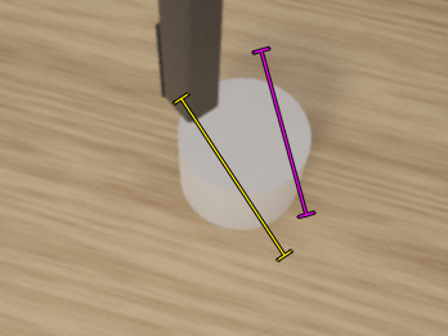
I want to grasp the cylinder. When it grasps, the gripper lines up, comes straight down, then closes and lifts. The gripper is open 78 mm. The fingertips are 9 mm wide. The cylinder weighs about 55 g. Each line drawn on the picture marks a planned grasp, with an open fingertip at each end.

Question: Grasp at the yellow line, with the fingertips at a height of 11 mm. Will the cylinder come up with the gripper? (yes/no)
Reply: yes
